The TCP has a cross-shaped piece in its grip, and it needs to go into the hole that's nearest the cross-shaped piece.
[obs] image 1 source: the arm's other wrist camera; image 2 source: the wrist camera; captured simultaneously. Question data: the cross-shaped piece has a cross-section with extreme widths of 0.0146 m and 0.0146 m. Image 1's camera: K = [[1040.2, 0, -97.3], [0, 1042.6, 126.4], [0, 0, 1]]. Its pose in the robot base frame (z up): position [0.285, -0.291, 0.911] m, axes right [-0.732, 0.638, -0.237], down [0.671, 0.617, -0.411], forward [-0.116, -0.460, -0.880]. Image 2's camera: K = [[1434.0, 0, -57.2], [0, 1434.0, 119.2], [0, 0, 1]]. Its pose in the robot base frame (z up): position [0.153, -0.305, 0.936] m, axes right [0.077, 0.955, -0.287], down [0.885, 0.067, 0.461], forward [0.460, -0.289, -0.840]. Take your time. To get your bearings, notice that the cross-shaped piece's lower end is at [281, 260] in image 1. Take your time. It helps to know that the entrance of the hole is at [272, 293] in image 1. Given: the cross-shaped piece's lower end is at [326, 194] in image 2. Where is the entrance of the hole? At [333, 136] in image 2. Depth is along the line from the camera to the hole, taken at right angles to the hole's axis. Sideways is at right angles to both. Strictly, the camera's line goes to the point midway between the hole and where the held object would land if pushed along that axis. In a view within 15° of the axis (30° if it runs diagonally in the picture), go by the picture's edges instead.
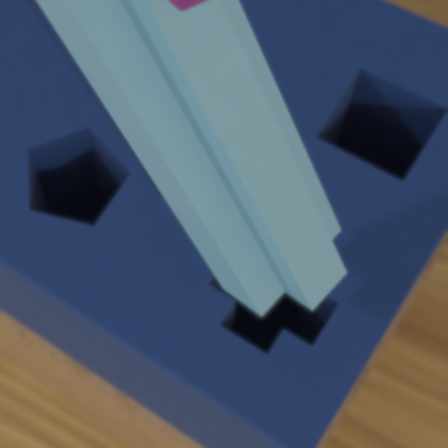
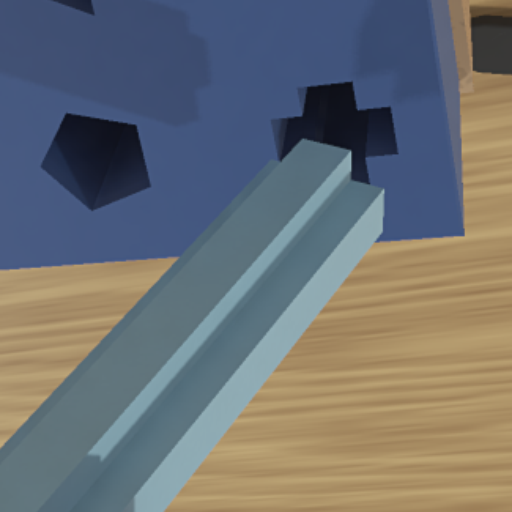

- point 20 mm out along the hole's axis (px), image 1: [285, 248]
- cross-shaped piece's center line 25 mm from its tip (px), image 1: [222, 151]
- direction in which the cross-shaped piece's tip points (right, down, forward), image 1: [0.50, 0.56, 0.66]
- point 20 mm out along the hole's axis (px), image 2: [324, 215]
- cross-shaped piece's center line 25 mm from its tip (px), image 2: [229, 306]
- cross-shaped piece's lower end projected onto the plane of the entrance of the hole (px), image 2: [333, 136]
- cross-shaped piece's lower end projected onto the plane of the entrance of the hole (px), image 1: [272, 293]

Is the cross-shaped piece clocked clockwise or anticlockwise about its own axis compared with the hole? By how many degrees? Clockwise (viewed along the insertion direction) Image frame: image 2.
clockwise, 10°

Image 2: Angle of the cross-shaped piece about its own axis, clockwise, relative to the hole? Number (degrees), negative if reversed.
10

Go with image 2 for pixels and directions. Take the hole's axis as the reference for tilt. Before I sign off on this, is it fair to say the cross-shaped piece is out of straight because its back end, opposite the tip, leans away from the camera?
Yes

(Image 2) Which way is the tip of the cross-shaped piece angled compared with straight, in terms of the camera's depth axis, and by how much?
Toward the camera, 5°

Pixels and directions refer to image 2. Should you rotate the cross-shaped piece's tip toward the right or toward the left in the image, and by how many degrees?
Toward the left, 21°

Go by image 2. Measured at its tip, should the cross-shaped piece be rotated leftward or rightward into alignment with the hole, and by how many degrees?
Leftward, 21°

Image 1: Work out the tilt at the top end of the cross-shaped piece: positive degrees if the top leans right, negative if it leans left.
-20°

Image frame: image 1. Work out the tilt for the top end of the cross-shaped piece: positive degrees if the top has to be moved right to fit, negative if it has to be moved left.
+20°

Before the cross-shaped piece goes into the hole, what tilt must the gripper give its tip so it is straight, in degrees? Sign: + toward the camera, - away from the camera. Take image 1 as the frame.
-6°

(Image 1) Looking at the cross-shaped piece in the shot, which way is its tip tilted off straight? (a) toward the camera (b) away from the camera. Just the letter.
a
